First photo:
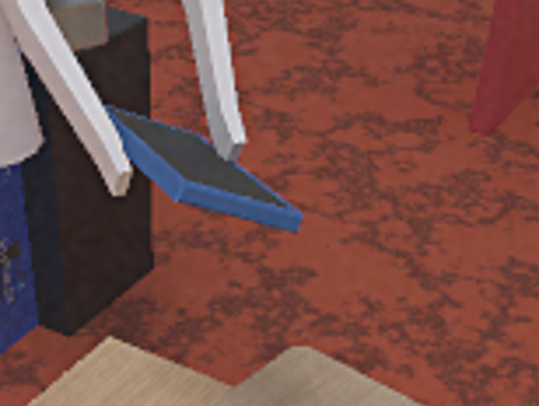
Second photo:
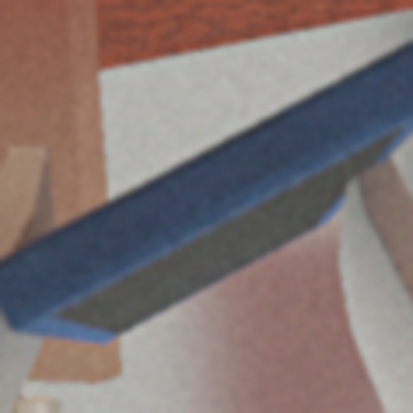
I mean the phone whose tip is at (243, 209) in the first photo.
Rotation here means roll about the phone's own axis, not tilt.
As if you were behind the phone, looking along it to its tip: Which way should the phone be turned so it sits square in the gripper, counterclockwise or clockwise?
Clockwise
